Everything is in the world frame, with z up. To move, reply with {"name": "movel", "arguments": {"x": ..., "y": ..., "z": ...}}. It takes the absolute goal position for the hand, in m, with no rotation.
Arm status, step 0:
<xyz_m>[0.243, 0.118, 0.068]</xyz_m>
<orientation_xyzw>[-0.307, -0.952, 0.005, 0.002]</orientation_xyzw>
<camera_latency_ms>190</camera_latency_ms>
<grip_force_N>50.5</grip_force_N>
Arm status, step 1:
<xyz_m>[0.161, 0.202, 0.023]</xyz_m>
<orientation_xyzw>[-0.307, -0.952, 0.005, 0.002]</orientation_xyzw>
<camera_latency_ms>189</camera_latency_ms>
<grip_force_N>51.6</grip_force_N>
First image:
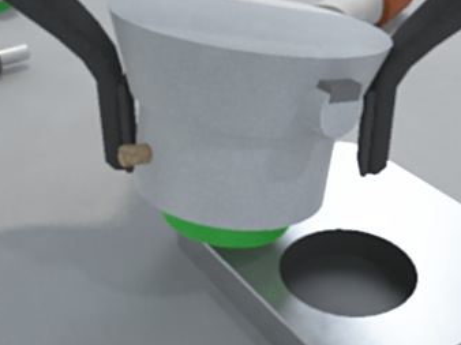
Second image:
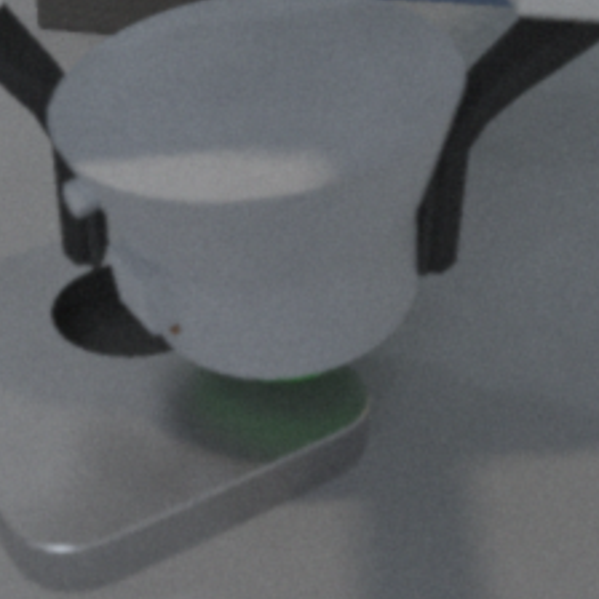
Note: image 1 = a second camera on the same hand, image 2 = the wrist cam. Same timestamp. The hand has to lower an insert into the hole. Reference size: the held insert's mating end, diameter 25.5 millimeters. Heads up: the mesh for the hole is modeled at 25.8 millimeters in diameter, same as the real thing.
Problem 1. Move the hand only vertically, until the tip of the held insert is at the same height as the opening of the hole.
{"name": "movel", "arguments": {"x": 0.161, "y": 0.202, "z": 0.018}}
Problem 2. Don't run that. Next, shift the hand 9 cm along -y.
{"name": "movel", "arguments": {"x": 0.161, "y": 0.112, "z": 0.023}}
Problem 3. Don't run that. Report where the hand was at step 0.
[0.243, 0.118, 0.068]
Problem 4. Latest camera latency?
189 ms
